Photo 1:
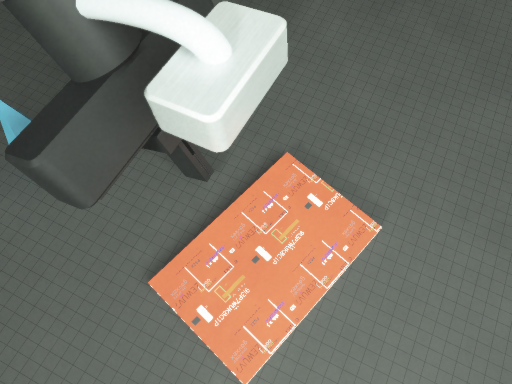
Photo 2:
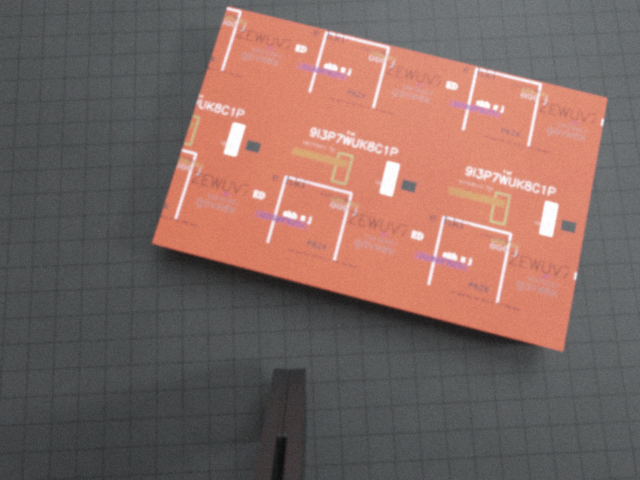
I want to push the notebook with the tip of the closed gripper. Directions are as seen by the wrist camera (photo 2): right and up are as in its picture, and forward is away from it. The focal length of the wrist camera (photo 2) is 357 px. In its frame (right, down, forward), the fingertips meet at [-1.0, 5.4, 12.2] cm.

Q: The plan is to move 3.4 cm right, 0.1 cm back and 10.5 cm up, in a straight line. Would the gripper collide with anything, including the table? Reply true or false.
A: true

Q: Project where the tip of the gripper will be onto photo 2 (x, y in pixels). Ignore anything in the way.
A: [390, 90]

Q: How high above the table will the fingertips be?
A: 1.8 cm
